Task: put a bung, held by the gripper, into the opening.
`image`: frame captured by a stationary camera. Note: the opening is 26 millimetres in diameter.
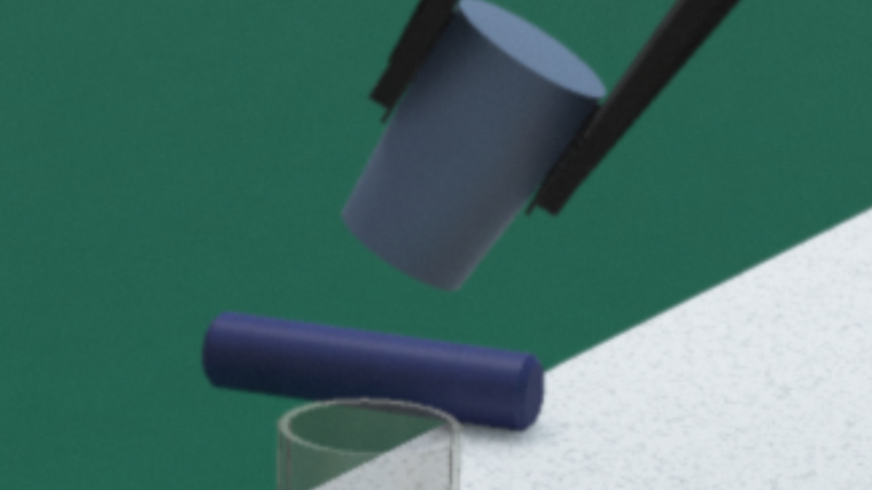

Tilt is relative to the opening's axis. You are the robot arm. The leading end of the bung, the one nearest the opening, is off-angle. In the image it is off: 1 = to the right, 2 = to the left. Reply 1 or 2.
2
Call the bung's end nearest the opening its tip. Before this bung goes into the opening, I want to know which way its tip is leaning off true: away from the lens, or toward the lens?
Away from the lens
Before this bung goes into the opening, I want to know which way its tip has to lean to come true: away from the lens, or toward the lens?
Toward the lens
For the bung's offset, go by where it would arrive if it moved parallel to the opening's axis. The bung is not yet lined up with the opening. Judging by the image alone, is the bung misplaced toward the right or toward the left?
Toward the right
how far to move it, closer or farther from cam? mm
closer, 23.2 mm
